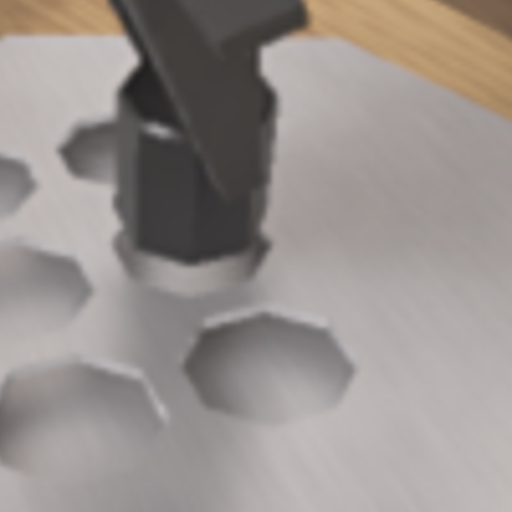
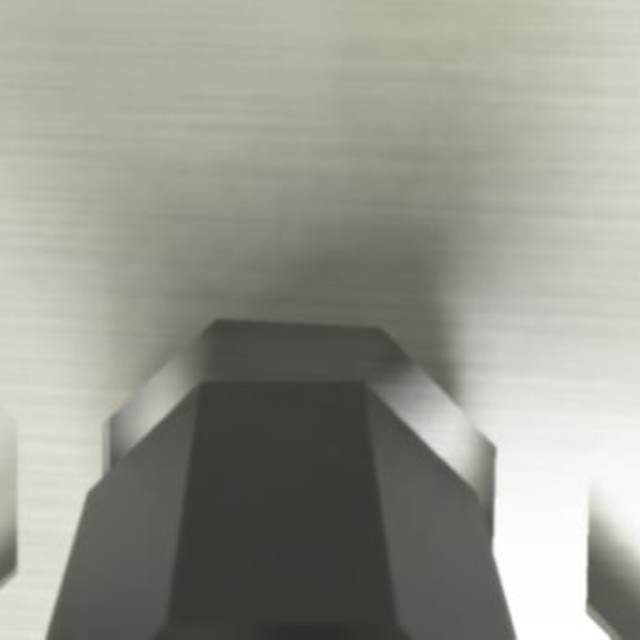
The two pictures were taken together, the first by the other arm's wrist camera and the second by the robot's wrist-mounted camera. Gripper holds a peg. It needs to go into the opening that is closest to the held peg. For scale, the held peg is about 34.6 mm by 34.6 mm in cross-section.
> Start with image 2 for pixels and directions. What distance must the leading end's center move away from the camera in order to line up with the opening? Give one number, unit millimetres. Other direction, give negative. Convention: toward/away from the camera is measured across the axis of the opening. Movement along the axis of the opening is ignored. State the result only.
-0.3
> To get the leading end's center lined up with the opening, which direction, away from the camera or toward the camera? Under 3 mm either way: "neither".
neither
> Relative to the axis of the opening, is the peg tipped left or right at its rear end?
right
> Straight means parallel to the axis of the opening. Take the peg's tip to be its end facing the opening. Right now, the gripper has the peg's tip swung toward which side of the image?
Left
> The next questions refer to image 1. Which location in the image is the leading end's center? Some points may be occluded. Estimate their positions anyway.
(190, 216)
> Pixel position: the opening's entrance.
(191, 243)
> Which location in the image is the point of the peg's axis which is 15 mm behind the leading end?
(192, 170)
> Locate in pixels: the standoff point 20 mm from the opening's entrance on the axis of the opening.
(191, 177)
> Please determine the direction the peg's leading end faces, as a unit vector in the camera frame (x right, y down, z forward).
[-0.06, 0.73, 0.68]
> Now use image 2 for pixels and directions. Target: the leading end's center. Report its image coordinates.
(281, 561)
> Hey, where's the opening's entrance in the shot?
(295, 514)
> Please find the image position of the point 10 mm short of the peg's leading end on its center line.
(281, 626)
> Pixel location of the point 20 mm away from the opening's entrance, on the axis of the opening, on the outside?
(271, 637)
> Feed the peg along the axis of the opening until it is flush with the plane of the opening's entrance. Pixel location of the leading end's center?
(291, 516)
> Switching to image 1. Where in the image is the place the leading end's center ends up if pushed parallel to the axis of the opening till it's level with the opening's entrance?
(189, 242)
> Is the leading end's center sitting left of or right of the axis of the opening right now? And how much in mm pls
left, 0.4 mm
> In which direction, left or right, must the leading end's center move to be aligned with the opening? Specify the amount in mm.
right, 0.4 mm
